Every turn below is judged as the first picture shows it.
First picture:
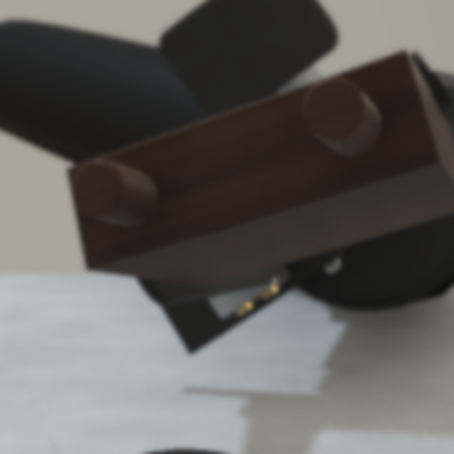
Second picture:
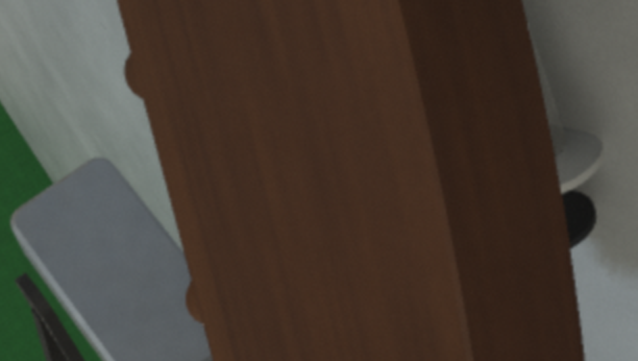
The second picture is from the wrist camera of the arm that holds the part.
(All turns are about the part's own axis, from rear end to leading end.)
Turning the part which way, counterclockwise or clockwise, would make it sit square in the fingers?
Counterclockwise
